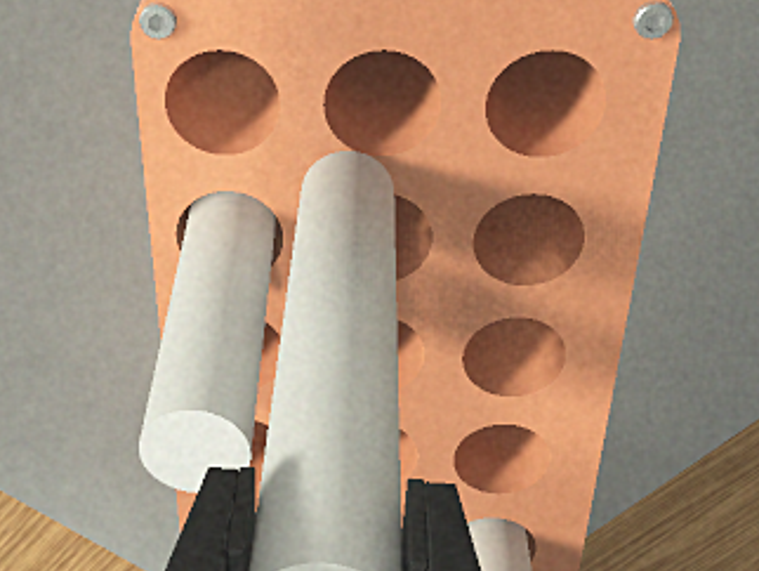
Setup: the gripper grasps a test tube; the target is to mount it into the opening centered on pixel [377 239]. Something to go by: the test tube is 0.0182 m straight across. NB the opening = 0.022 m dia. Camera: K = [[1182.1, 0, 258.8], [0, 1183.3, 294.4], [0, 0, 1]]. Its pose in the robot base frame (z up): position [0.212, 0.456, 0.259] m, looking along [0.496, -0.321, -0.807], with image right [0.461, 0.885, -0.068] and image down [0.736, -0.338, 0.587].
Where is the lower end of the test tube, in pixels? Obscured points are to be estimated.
(347, 191)
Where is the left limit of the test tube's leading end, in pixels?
(306, 192)
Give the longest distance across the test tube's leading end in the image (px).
83
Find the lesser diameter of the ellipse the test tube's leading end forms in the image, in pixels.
75
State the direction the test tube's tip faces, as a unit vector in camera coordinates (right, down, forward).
[0.09, -0.50, 0.86]
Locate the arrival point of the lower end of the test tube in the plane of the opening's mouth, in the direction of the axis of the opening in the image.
(347, 189)
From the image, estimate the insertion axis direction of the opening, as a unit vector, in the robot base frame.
[0.00, 0.00, -1.00]
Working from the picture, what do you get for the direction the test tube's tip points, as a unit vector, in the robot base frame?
[0.10, -0.03, -0.99]
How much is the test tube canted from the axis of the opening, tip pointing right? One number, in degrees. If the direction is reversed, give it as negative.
1
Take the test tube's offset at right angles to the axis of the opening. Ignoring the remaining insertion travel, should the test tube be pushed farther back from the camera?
Yes.
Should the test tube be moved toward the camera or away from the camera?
away from the camera
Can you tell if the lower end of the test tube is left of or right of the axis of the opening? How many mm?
6 mm left
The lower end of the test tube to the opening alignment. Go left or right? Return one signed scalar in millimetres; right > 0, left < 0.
6
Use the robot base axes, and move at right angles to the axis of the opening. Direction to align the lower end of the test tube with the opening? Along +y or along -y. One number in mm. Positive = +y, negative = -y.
1
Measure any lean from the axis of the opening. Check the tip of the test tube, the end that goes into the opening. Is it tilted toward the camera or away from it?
Away from it
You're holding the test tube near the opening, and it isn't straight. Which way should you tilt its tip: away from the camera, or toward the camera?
toward
